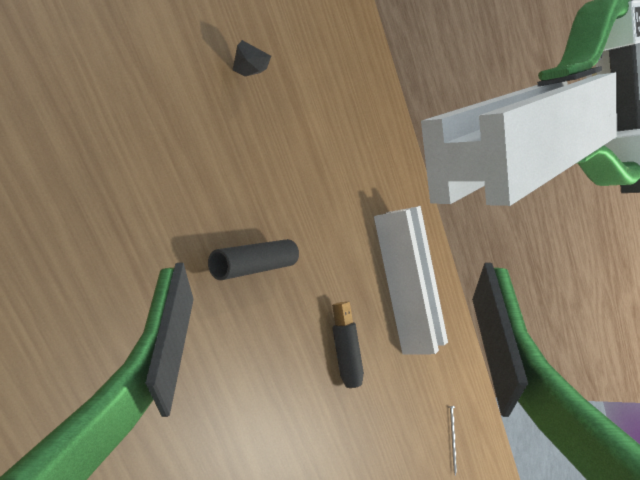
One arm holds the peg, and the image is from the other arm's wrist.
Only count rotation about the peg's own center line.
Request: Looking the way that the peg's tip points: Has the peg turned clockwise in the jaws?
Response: No
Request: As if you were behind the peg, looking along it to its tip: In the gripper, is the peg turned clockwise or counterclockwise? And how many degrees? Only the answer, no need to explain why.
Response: Counterclockwise, 4°
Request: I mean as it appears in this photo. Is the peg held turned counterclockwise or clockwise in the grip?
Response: Clockwise
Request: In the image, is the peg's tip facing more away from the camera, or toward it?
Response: Toward
